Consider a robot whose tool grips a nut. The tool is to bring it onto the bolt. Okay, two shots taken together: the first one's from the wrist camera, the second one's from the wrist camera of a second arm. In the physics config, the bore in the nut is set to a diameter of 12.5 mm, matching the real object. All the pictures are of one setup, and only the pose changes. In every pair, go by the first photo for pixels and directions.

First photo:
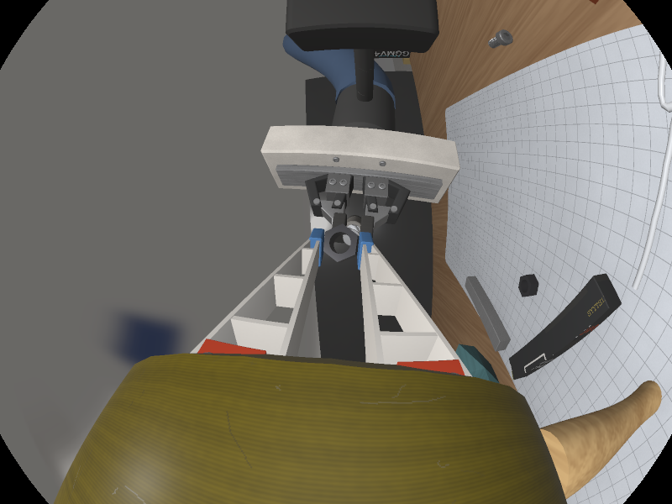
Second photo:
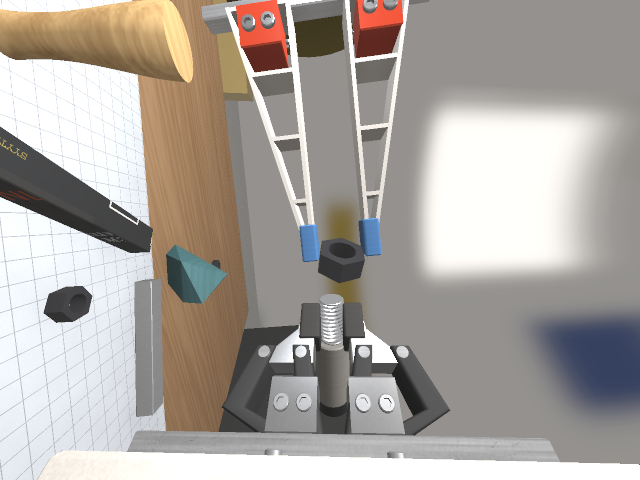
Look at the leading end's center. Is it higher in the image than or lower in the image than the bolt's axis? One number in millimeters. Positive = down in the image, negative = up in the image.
1.5
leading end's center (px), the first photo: [343, 244]
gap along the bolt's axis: 14.7 mm

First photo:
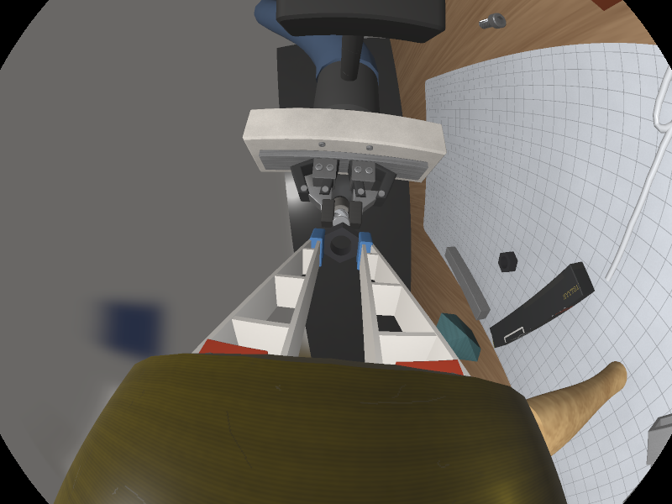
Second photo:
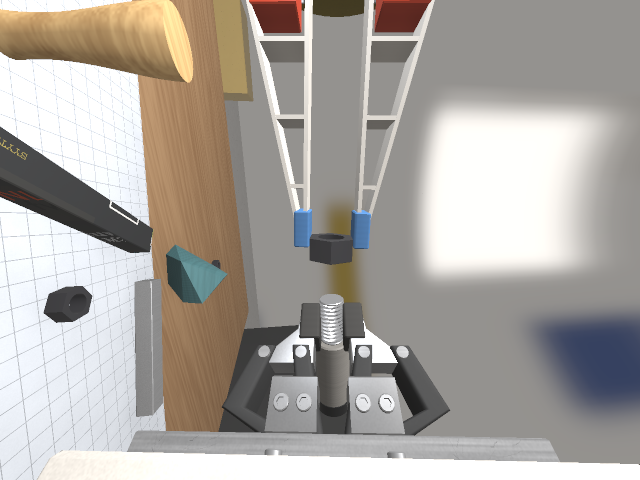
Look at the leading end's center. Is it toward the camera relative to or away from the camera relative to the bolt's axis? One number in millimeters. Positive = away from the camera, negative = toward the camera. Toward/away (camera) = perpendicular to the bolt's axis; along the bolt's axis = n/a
3.5
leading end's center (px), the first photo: [341, 239]
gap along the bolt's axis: 19.1 mm

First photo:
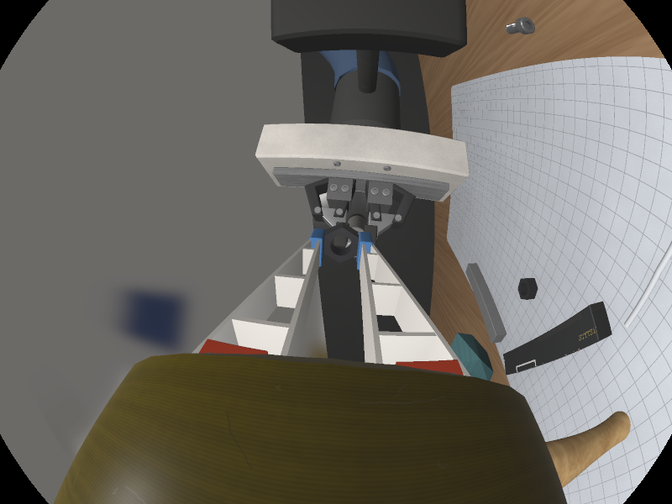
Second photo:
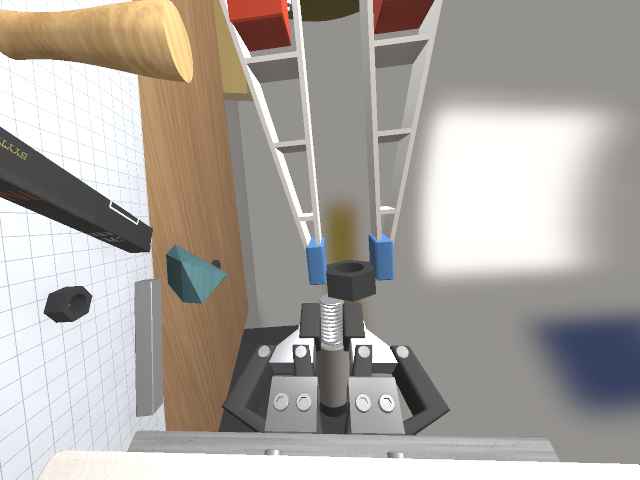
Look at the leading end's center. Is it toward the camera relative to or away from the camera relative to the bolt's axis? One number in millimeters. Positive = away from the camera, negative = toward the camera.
-9.2
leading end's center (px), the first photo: [341, 239]
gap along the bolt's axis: 8.7 mm

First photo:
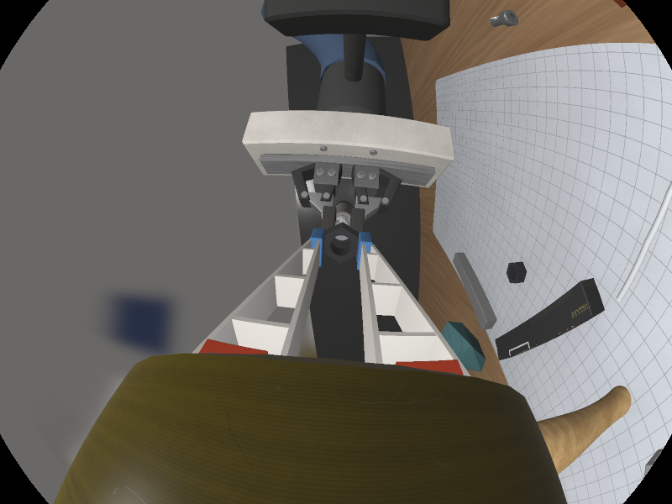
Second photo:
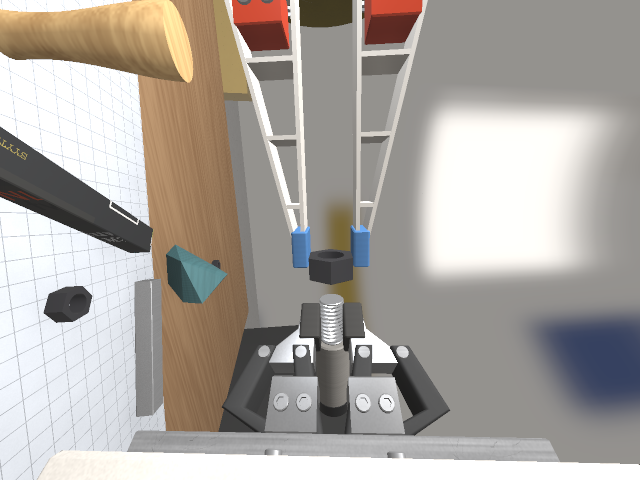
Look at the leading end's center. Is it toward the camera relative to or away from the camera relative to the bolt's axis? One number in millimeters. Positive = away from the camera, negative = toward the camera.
0.0
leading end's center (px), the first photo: [341, 239]
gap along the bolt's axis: 11.5 mm
